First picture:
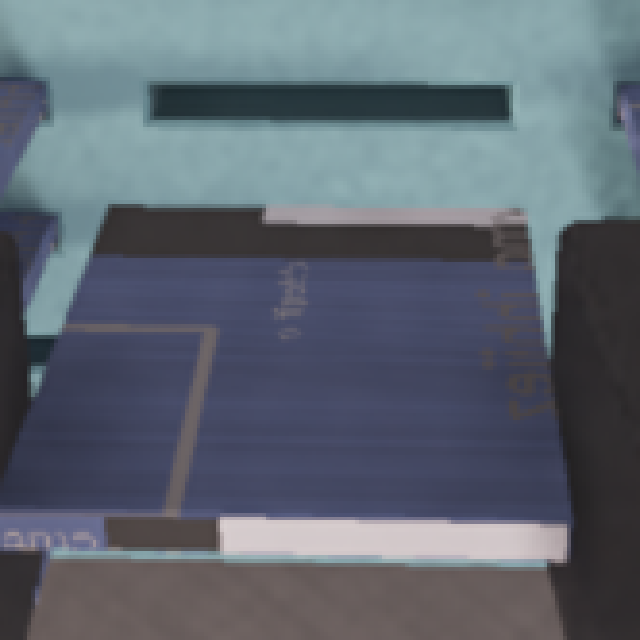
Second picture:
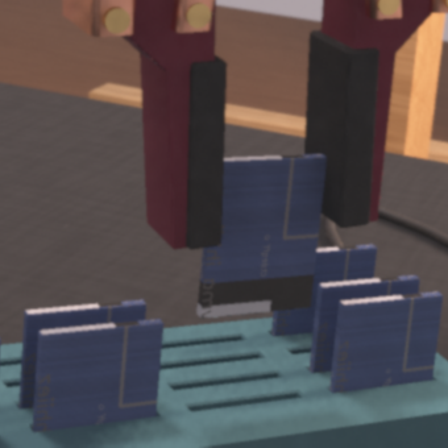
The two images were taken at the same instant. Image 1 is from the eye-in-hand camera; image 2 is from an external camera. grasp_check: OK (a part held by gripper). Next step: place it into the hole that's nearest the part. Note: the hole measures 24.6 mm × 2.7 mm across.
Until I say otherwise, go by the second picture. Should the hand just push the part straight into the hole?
Yes. It's lined up and straight, so guide it straight in.
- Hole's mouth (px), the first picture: [329, 104]
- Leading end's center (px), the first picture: [316, 222]
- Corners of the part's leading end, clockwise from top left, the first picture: [108, 203], [526, 207], [524, 241], [111, 236]
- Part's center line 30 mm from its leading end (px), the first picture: [282, 510]
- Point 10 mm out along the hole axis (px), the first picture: [323, 160]
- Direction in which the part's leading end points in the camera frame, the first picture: [0.06, -0.47, 0.88]
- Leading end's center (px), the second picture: [254, 311]
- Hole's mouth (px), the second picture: [245, 400]
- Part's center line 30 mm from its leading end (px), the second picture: [268, 167]
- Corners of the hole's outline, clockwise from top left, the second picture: [186, 404], [297, 390], [303, 396], [191, 410]
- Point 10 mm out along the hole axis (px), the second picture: [250, 354]
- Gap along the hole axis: 19 mm
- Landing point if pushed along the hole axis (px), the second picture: [245, 400]
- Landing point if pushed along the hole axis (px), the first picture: [329, 106]
